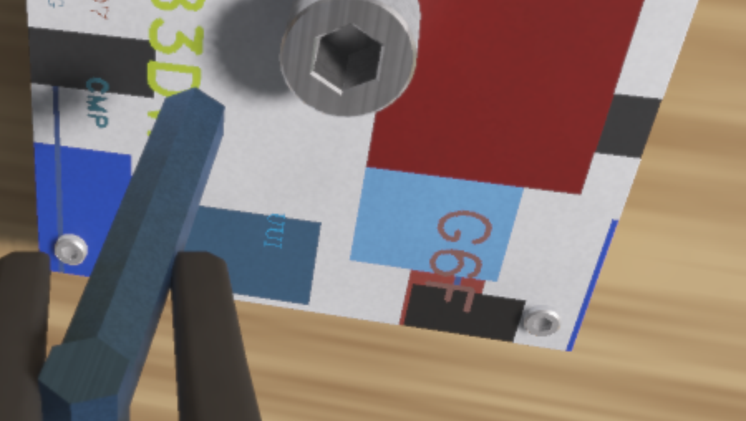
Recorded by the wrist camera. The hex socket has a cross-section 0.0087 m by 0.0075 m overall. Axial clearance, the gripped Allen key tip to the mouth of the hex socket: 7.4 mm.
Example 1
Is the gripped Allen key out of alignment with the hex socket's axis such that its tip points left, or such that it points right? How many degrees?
Right, 1°

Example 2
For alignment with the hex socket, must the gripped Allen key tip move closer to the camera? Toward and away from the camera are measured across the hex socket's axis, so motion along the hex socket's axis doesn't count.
Yes

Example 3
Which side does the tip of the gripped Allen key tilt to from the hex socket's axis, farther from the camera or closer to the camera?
Closer

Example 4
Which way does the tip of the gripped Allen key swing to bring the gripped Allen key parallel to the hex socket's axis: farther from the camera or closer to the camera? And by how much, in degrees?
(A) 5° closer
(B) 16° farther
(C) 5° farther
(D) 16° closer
C

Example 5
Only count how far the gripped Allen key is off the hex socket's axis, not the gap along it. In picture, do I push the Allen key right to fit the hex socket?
Yes

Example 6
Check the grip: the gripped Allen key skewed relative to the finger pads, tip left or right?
Right

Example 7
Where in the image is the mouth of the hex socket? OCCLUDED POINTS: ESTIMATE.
[346, 59]

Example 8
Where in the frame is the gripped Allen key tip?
[195, 114]

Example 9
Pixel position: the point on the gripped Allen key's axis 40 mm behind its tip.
[106, 346]

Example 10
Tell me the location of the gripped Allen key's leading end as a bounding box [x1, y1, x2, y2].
[169, 89, 221, 138]

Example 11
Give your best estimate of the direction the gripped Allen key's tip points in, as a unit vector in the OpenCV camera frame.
[0.26, -0.68, 0.68]

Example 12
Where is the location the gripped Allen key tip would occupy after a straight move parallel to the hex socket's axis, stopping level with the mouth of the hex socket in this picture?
[206, 85]

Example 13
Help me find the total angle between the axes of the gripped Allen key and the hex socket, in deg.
5°

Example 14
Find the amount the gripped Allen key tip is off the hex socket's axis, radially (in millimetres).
17.5 mm
